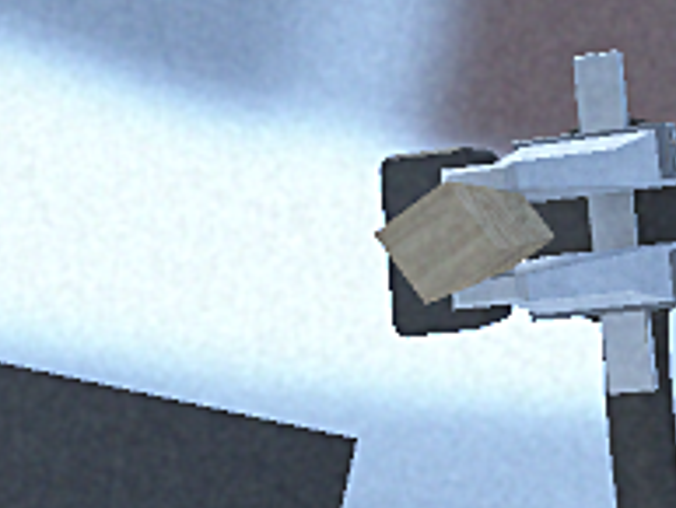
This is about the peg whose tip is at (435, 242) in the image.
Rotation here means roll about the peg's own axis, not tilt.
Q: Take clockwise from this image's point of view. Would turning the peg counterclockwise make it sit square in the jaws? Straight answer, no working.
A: no

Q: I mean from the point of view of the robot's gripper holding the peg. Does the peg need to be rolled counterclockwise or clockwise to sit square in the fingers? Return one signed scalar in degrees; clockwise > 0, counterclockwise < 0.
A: -30.8

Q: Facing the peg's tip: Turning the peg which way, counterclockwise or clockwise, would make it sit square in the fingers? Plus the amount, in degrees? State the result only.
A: clockwise, 30.8°

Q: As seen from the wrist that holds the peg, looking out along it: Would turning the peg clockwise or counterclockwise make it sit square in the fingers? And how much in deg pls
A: counterclockwise, 30.8°
